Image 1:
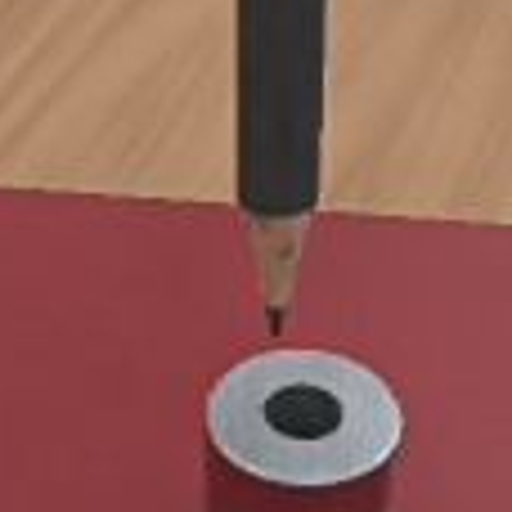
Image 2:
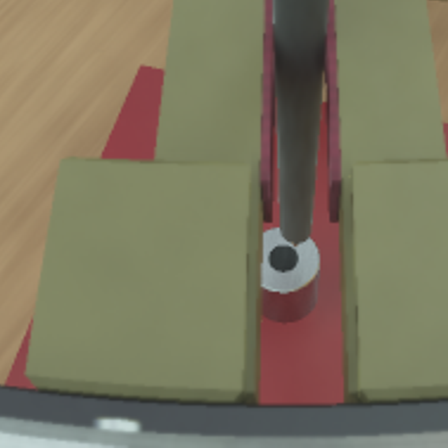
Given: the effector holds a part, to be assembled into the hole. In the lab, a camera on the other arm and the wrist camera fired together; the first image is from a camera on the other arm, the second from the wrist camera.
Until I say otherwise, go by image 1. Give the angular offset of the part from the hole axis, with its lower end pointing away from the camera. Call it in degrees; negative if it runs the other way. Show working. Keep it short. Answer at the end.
If it were straight, the part would be seen about 49° from end-on
It's seen about 57° from end-on
Its upper end leans 57 - 49 = 8° farther from the camera, so its lower end points closer to the camera
So: -8
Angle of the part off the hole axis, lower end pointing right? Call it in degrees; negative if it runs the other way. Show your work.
Lower end at (275, 334)
20 mm back along its center line: (278, 141)
If it were straight, that would be at (287, 157)
The difference has a component of 9.7 px left
At about 11.55 px/mm, that's 9.7 / 11.55 = 0.8 mm
Its upper end leans asin(0.8 / 20) = 2° that way, so its lower end points right
So: 2
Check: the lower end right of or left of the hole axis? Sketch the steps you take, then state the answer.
Lower end at (275, 334), hole at (303, 411)
Gap along the axis ≈ 9.8 mm
Pushed straight in, it lands at (270, 410)
Its miss has a component of 33.5 px left
Scale that way ≈ 10.15 px/mm
Offset = 33.5 / 10.15 = 3.3 mm
So: left
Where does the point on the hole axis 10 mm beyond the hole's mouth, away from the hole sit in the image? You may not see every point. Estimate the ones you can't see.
(310, 334)
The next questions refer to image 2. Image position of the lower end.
(295, 245)
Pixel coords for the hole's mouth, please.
(283, 258)
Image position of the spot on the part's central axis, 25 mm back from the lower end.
(296, 215)
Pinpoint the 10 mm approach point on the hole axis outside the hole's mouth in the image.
(282, 243)
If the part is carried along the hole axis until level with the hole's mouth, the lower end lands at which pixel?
(295, 260)
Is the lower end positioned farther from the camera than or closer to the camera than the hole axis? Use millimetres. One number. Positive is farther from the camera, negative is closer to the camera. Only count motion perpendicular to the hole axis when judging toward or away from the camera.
-0.6
